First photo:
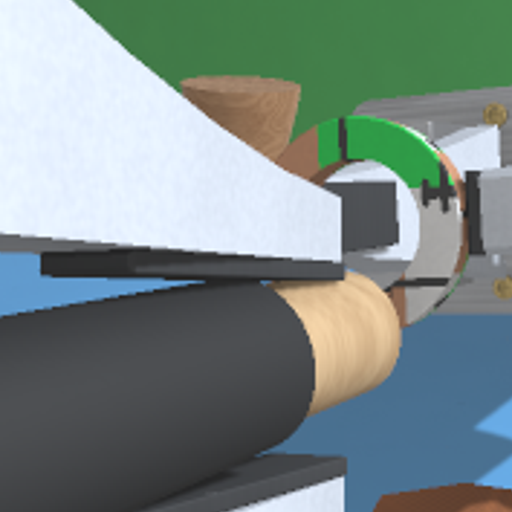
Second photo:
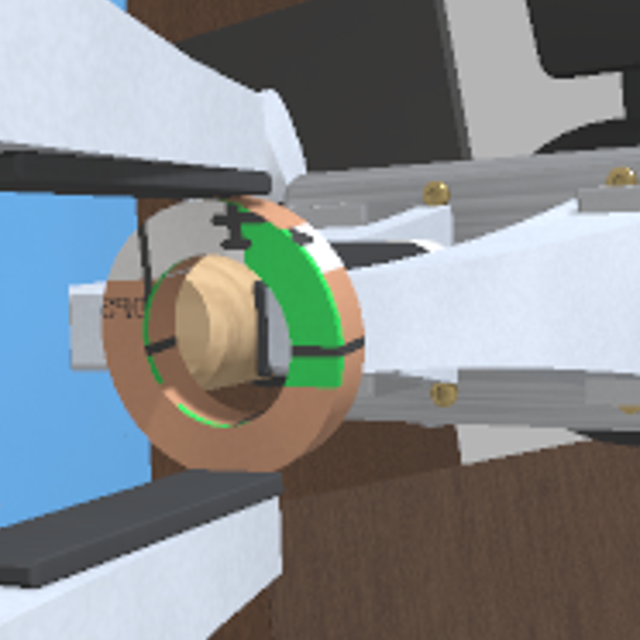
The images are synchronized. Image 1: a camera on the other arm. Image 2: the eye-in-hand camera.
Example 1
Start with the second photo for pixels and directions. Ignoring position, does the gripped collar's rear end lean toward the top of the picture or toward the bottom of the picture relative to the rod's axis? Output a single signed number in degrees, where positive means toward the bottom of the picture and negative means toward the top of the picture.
+7

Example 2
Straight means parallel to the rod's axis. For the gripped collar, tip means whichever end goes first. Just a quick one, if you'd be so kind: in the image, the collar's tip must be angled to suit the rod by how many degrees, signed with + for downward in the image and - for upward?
+7°

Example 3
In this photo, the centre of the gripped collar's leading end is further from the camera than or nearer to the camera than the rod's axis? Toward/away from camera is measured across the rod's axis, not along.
Nearer

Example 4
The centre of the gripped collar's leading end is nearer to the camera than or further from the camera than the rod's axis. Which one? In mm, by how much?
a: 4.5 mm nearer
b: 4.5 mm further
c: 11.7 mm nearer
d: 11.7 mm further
c

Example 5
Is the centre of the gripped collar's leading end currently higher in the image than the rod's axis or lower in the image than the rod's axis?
Lower

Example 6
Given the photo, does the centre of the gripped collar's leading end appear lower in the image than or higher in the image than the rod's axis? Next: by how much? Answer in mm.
1.3 mm lower

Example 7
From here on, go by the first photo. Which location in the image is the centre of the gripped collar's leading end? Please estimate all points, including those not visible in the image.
(354, 227)

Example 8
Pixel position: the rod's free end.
(349, 331)

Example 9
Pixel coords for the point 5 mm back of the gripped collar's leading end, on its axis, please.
(369, 227)

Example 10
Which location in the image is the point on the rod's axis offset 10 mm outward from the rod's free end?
(388, 319)

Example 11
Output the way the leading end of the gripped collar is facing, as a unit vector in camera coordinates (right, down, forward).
[-0.28, 0.06, -0.96]

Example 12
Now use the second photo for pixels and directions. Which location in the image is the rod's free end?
(160, 327)

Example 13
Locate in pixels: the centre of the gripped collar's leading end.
(244, 330)

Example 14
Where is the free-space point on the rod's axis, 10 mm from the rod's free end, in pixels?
(99, 334)

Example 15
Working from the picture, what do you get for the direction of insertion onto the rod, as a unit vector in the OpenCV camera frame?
[0.42, -0.01, 0.91]

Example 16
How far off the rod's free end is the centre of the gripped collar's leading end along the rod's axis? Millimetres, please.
3.4 mm

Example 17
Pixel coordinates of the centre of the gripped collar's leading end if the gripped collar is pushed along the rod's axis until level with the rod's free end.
(262, 328)

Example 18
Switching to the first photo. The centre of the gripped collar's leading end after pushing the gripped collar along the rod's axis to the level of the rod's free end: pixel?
(340, 229)

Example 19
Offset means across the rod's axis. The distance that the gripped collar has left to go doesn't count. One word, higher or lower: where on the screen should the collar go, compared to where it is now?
lower

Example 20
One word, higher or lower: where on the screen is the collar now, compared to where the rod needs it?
higher
